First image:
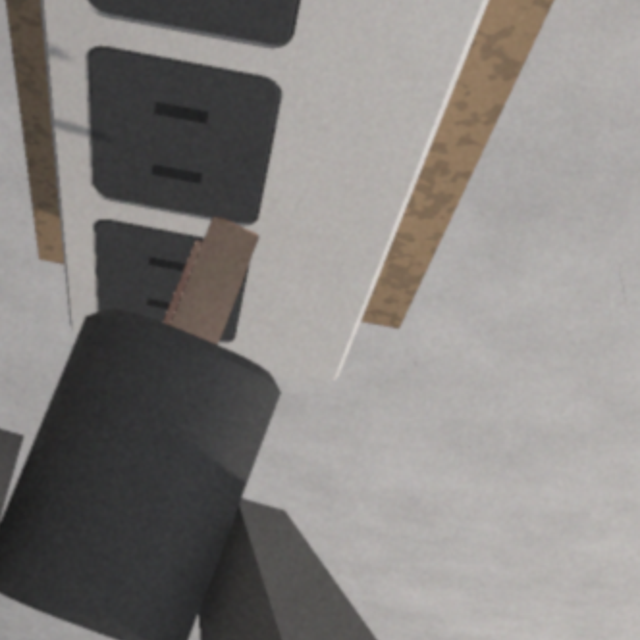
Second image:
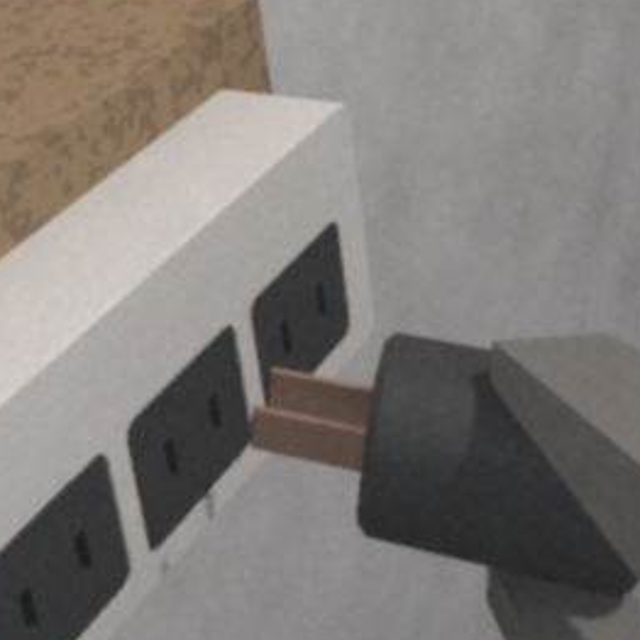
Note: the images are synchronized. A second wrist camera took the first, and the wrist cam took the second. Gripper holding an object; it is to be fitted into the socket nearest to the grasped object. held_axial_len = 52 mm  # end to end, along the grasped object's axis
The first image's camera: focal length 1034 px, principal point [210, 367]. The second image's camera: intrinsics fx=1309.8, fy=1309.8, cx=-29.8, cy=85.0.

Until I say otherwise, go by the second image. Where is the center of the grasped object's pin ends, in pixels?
[260, 406]
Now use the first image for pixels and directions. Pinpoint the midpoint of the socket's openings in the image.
[178, 144]
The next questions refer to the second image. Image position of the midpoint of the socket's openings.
[193, 436]
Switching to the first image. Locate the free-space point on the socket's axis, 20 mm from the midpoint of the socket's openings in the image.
[148, 263]
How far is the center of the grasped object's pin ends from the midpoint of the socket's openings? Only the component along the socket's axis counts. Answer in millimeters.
12.7 mm
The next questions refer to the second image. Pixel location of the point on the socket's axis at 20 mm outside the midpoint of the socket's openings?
[307, 473]
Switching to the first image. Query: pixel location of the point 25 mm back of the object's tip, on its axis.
[157, 413]
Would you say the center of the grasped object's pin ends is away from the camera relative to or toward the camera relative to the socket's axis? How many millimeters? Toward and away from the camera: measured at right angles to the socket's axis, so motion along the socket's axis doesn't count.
0.6 mm away
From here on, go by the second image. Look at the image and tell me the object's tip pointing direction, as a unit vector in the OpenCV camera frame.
[-0.92, -0.12, 0.38]
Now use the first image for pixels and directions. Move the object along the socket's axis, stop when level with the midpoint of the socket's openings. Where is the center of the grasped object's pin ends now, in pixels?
[242, 162]
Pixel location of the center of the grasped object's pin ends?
[226, 237]
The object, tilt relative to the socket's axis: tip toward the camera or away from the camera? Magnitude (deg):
19° toward
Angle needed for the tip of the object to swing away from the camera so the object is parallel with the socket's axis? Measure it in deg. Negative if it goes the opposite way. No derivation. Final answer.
19
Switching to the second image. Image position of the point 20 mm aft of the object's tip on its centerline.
[398, 435]
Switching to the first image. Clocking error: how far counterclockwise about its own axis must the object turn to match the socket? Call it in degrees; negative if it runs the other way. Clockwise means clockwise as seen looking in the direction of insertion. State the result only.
12
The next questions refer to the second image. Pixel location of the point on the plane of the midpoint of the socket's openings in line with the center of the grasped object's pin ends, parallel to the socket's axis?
[189, 384]
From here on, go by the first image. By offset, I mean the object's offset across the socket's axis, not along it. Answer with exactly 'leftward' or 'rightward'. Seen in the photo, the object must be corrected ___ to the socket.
leftward
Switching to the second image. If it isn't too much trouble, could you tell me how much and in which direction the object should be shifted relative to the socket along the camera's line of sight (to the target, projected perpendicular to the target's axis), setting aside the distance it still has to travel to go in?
5.3 mm away from the camera
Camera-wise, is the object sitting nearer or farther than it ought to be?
nearer
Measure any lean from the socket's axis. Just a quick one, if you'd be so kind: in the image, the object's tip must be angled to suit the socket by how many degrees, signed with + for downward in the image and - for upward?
-5°
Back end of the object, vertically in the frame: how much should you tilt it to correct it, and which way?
5°, down
